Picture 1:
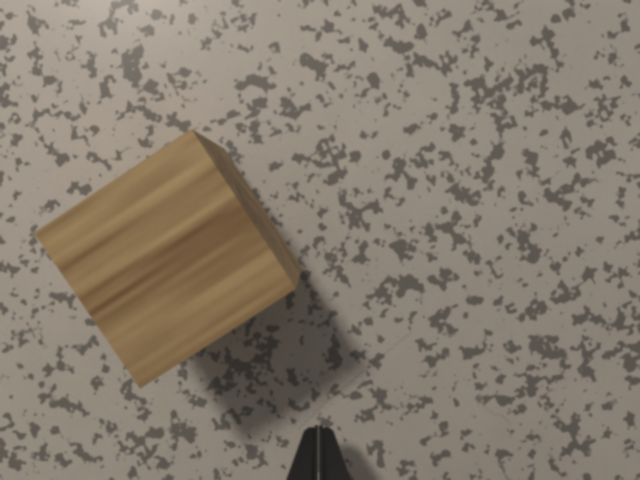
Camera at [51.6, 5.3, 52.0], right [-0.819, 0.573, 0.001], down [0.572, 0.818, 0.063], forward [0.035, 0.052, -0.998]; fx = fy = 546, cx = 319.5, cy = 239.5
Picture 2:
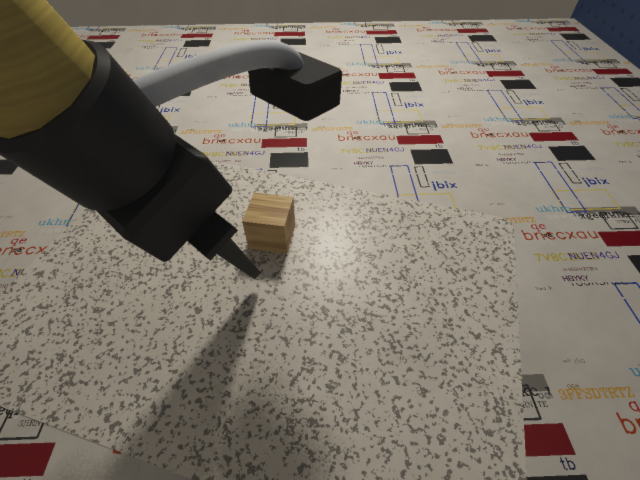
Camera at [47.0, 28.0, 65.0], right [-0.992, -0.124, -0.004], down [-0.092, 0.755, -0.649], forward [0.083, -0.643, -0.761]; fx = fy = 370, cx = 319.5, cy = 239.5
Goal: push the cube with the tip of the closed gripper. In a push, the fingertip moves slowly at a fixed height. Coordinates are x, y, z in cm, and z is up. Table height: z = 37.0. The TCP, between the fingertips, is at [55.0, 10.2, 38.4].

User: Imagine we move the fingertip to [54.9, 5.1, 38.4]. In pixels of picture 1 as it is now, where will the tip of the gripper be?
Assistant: [208, 274]

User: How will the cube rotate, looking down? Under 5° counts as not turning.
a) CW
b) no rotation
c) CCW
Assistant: b
